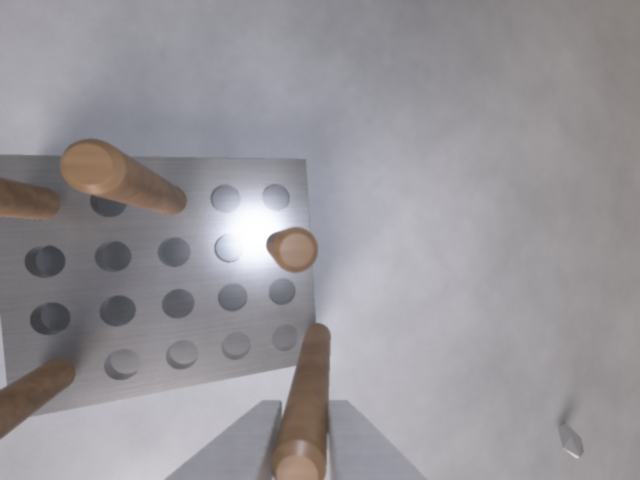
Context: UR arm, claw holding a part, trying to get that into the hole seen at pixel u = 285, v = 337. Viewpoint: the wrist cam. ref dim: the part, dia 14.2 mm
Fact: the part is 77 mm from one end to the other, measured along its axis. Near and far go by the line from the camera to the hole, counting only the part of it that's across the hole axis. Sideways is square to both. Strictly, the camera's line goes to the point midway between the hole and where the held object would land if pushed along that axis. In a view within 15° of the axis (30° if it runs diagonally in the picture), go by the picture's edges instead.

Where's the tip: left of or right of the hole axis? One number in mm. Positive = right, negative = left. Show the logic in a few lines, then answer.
Tip at (318, 334), hole at (285, 337)
Gap along the axis ≈ 1.7 mm
Pushed straight in, it lands at (317, 332)
Its miss has a component of 31.1 px right
Scale that way ≈ 1.87 px/mm
Offset = 31.1 / 1.87 = 16.6 mm
Answer: 16.6
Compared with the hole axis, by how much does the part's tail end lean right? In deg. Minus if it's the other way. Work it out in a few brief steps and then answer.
Tip at (318, 334)
50 mm back along its center line: (308, 396)
If it were straight, that would be at (351, 387)
The difference has a component of 43.6 px left
At about 2.92 px/mm, that's 43.6 / 2.92 = 14.9 mm
Its tail end leans asin(14.9 / 50) = 17° that way, so its tip points right
Answer: -17
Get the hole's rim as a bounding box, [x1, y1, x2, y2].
[271, 324, 298, 351]
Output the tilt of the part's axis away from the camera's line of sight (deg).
25
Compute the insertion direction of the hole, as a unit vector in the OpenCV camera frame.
[-0.25, -0.01, 0.97]
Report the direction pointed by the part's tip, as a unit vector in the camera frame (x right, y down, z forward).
[0.06, -0.06, 1.00]
